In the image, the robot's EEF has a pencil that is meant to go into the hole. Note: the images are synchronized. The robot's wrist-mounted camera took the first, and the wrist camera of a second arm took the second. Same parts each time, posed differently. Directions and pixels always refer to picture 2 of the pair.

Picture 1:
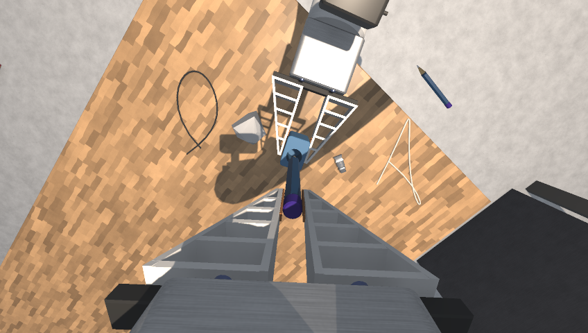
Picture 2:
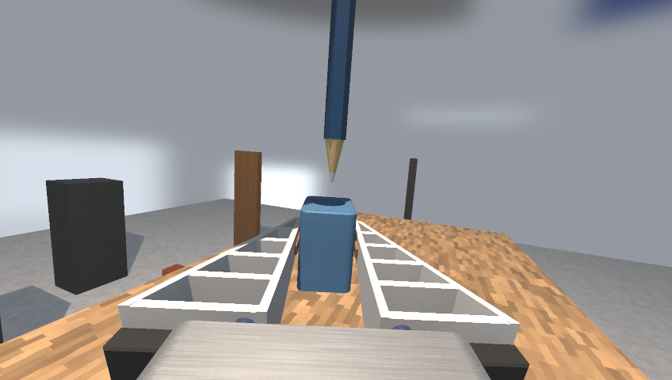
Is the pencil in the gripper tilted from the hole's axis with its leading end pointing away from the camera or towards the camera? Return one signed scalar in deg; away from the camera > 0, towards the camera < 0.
0.1
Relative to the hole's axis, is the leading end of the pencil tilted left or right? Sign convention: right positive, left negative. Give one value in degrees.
0.0
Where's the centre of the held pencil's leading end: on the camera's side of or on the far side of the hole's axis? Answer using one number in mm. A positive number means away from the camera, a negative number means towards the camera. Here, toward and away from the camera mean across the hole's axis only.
-3
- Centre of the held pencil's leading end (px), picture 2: [331, 182]
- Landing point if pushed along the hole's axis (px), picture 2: [330, 203]
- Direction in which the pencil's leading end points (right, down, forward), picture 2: [-0.07, 0.98, 0.17]

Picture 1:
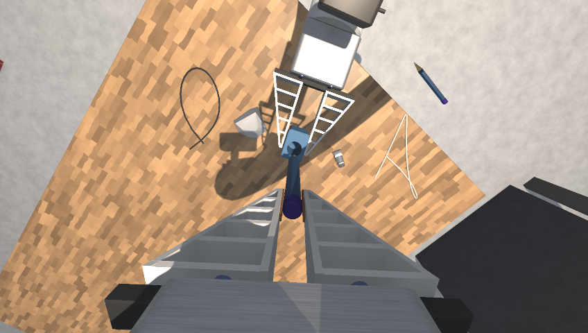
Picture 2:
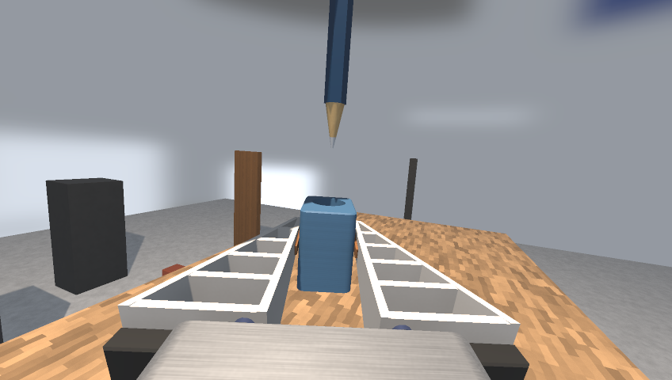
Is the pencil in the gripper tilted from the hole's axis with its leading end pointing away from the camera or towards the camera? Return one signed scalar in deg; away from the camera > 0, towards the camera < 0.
0.0
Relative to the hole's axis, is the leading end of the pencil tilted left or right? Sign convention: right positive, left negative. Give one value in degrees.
0.0
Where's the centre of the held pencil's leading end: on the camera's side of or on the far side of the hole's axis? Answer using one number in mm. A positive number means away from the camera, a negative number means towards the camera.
0
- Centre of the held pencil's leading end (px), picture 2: [332, 148]
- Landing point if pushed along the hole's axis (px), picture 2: [328, 202]
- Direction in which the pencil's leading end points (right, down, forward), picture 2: [-0.07, 0.98, 0.17]

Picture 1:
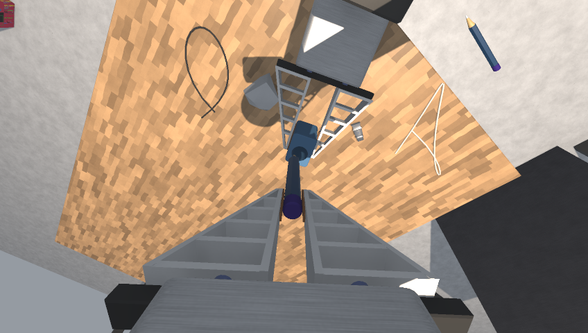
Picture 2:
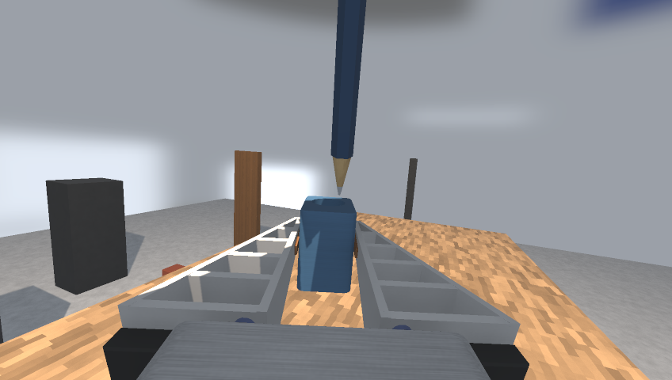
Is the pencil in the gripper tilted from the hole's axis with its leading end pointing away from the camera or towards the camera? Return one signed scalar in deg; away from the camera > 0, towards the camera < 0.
15.6
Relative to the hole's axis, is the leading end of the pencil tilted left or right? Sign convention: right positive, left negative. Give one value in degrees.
0.5
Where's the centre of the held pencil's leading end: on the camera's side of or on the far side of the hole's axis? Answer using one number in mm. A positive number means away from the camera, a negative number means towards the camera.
1
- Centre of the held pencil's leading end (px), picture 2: [339, 194]
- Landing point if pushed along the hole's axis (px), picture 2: [338, 202]
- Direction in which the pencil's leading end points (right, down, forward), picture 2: [-0.05, 0.90, 0.43]

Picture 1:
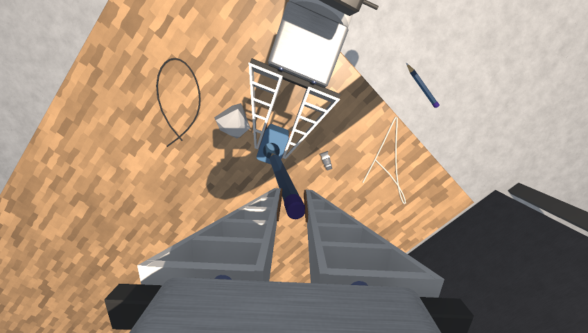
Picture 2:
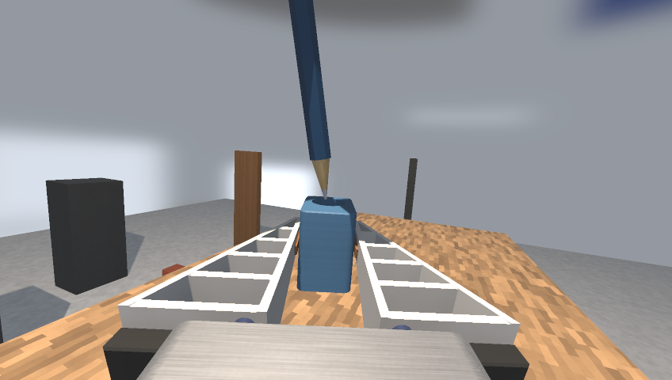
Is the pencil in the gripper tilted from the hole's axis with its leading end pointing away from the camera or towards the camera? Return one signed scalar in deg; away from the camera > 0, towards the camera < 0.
2.8
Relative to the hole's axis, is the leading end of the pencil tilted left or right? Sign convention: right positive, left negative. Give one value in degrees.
10.3
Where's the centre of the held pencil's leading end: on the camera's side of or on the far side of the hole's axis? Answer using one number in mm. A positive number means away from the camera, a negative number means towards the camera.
2
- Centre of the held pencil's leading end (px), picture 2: [325, 199]
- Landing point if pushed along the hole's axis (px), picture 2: [325, 200]
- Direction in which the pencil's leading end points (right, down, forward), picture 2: [0.11, 0.97, 0.22]

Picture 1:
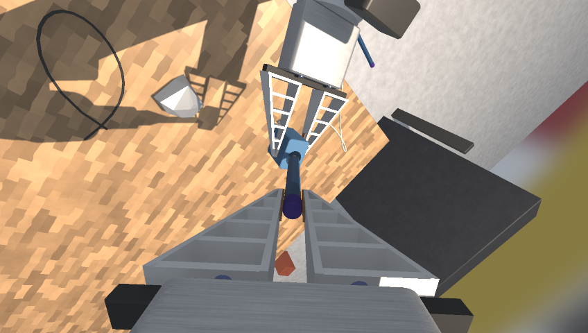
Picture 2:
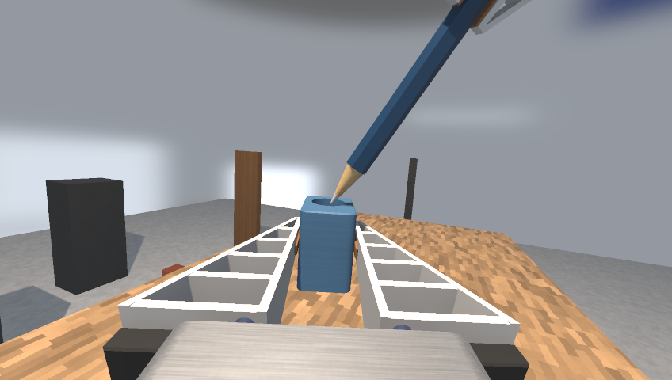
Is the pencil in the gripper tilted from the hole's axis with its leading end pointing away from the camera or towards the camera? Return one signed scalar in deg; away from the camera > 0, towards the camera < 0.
6.8
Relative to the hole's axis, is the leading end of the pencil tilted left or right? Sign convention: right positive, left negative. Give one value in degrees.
-29.8
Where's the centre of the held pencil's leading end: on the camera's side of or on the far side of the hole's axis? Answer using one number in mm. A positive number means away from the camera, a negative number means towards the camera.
-4
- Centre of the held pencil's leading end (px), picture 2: [331, 203]
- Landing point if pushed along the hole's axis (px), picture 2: [331, 204]
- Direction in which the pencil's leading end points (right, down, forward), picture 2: [-0.55, 0.80, 0.23]
